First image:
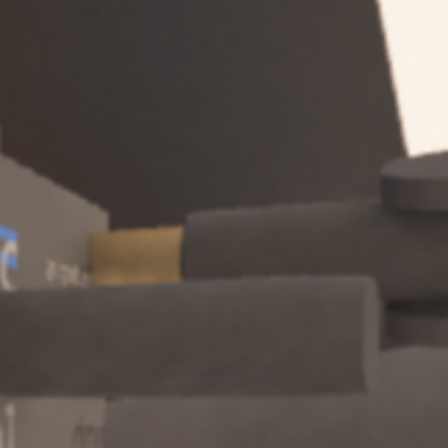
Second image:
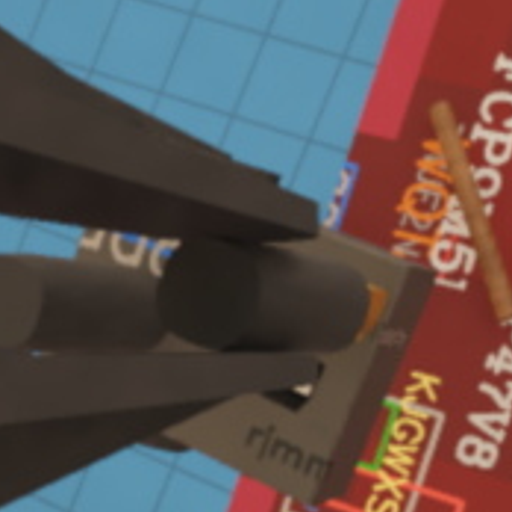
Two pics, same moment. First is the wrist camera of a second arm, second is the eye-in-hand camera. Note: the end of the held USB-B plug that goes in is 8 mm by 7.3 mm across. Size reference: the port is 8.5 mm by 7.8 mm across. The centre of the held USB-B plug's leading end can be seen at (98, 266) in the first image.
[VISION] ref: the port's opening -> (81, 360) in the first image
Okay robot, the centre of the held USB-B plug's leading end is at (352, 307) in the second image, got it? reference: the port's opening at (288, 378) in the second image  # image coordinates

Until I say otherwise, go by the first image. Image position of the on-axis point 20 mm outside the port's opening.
(243, 357)
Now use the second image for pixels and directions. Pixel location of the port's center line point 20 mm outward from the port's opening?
(233, 381)
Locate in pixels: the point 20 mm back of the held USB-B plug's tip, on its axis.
(302, 302)
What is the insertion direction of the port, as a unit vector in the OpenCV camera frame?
[0.45, -0.06, 0.89]
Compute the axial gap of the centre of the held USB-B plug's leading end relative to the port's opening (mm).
0.4
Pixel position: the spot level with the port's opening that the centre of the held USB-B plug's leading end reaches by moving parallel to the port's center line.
(353, 307)
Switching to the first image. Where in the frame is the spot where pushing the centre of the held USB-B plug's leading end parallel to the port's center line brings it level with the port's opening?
(95, 266)
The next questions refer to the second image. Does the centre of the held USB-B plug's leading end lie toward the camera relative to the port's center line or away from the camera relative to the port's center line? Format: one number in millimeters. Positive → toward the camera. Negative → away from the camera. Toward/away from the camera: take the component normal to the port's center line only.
+9.1
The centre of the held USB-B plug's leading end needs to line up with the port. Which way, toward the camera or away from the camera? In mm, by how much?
9.1 mm away
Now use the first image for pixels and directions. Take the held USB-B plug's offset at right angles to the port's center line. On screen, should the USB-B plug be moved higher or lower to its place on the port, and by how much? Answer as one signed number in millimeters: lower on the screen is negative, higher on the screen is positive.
-11.9 mm
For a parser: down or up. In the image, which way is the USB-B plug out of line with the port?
up
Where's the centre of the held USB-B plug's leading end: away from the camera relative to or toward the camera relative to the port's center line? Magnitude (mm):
6.2 mm away
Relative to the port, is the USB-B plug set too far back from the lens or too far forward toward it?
Too far back from the lens, 6.2 mm.
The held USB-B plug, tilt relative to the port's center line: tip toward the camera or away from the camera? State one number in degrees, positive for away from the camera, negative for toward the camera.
0
